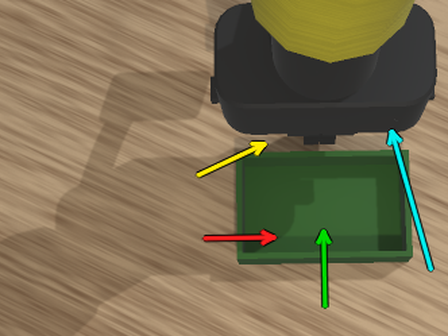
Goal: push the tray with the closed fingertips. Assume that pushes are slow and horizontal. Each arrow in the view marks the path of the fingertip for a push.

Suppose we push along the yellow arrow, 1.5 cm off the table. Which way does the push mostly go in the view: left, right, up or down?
right

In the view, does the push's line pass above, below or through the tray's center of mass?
Above it

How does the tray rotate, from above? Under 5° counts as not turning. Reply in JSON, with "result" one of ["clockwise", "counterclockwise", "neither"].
{"result": "clockwise"}
